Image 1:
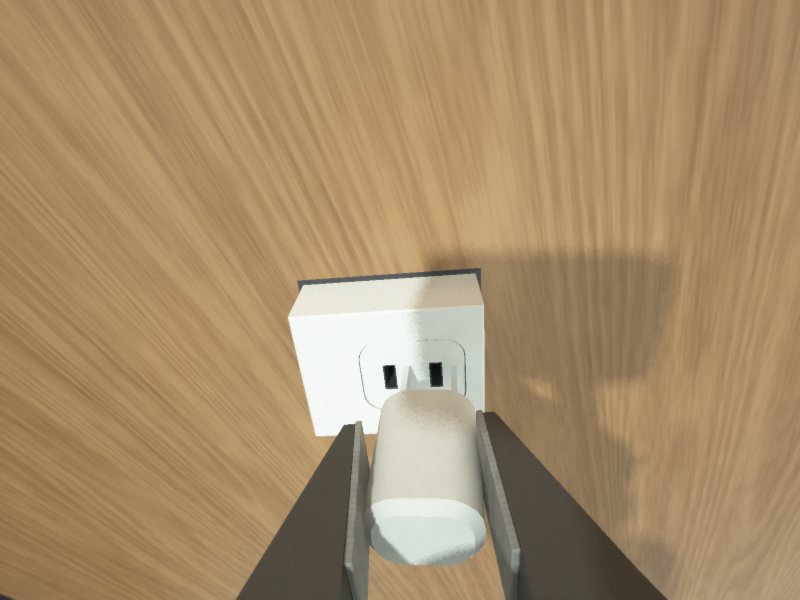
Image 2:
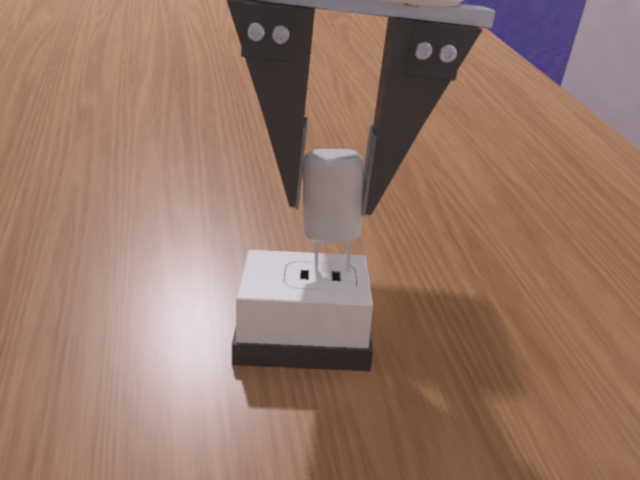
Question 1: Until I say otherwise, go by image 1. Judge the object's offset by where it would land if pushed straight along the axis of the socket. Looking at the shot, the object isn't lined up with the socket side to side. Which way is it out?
Right

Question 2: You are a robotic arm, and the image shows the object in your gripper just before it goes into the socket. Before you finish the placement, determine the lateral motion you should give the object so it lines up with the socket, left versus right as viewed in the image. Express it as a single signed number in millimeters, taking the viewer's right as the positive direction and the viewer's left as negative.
-4.7 mm

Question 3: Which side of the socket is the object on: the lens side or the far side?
the lens side

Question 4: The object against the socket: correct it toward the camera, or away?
away

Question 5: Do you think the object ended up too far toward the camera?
Yes

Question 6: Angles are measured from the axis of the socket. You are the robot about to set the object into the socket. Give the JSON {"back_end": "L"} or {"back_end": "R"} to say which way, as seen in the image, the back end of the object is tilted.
{"back_end": "L"}

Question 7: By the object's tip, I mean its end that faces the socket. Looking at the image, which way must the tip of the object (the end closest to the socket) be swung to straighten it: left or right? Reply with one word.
left
